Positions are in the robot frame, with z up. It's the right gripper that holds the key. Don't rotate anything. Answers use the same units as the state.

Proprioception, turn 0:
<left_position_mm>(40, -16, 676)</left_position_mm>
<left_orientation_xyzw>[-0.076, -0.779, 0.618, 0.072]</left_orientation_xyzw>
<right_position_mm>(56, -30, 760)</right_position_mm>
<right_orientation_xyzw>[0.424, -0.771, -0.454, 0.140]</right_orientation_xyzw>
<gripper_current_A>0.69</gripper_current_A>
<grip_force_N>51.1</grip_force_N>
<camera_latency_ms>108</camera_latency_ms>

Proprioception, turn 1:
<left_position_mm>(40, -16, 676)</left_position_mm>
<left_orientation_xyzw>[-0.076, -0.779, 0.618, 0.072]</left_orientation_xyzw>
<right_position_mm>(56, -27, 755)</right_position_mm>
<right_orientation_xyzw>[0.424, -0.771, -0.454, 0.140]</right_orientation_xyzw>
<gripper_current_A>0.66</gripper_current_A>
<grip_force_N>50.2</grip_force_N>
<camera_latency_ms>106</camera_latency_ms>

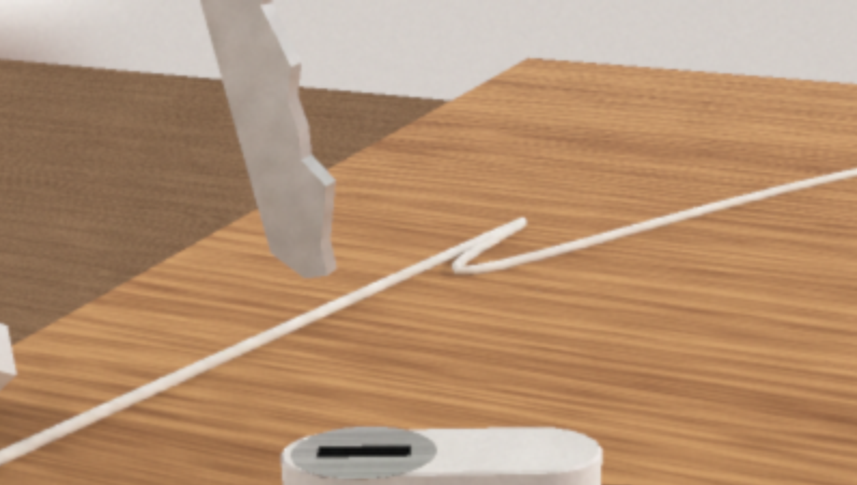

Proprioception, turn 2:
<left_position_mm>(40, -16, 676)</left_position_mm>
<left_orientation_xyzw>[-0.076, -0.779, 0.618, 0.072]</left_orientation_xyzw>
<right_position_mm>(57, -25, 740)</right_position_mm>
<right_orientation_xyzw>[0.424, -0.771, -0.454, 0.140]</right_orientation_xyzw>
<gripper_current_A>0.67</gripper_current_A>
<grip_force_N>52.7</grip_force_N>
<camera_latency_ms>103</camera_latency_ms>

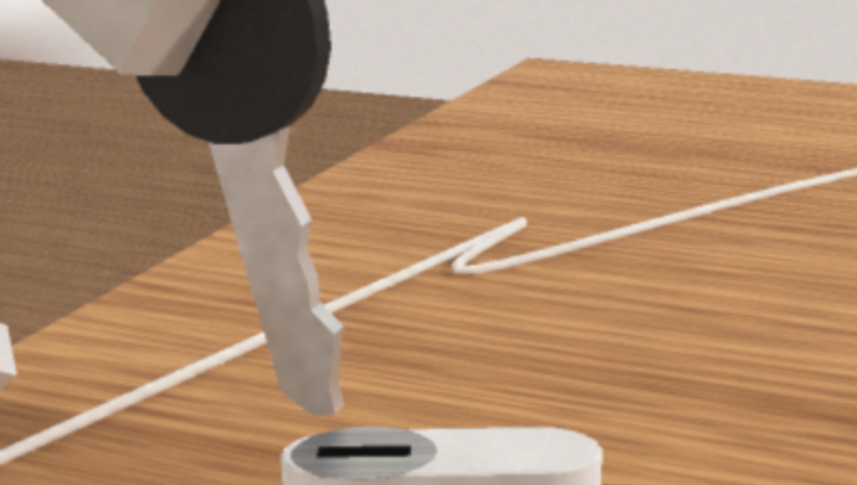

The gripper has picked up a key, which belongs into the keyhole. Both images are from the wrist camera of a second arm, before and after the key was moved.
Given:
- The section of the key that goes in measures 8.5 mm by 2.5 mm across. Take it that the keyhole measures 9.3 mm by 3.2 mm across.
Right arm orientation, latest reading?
[0.424, -0.771, -0.454, 0.140]
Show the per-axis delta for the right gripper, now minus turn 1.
(1, 2, -15)
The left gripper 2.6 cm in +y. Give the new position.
(40, 10, 676)
